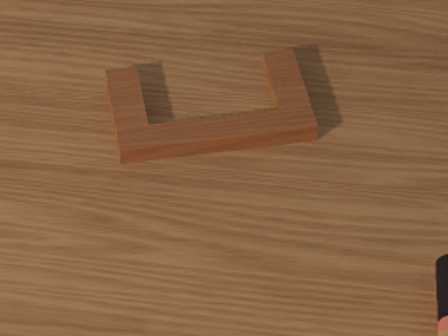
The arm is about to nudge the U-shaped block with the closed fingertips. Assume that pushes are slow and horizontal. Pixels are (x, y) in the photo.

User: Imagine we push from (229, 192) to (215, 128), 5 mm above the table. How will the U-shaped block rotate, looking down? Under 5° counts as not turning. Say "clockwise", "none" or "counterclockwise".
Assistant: none
